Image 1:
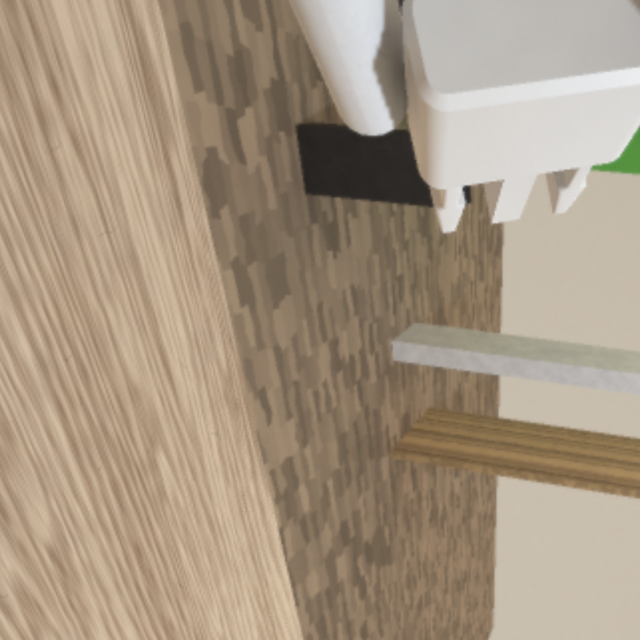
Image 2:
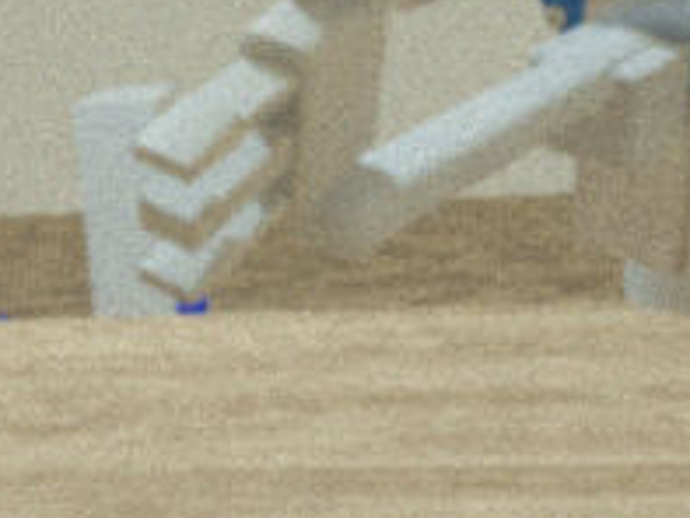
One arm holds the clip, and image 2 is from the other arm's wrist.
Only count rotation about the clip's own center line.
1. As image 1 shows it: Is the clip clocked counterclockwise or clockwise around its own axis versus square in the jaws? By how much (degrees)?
counterclockwise, 12.0°
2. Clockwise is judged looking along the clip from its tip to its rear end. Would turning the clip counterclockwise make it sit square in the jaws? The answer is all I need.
yes
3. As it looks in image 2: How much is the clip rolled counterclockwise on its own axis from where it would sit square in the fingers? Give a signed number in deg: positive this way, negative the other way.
-12.0
